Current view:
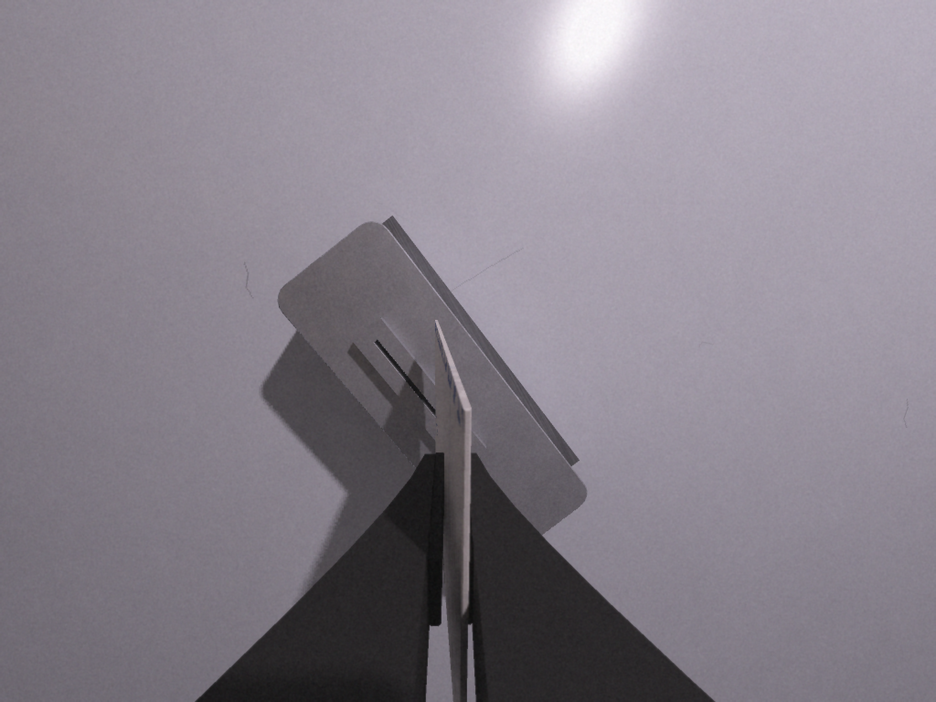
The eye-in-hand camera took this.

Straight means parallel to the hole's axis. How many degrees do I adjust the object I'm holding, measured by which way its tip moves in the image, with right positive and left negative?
3.5°

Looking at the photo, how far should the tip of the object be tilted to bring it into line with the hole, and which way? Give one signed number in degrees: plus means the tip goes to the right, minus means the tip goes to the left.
3.5°

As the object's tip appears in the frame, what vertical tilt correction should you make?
Tip tilted down

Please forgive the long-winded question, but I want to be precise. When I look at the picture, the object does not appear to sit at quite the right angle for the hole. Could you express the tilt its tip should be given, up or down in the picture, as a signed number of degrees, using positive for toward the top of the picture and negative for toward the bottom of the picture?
-4.1°

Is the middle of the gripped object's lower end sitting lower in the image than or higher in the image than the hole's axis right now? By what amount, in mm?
2.9 mm higher

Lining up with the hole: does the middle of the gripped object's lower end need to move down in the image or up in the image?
Down

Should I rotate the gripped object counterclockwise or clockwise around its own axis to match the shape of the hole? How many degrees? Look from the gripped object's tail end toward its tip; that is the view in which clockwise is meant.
37.9° counterclockwise

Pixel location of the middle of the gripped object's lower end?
(436, 395)

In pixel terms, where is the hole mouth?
(421, 397)

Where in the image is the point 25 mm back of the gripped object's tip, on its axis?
(439, 422)

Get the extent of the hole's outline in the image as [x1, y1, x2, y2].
[375, 341, 466, 450]

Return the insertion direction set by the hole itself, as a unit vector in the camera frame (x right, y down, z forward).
[-0.07, -0.13, 0.99]

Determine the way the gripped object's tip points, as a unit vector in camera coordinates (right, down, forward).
[-0.13, -0.20, 0.97]

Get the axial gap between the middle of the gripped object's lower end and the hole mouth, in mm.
8.4

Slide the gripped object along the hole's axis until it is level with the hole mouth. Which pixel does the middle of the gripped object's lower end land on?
(436, 389)

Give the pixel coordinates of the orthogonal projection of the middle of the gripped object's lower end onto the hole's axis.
(420, 403)

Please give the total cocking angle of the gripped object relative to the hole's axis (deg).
5.3
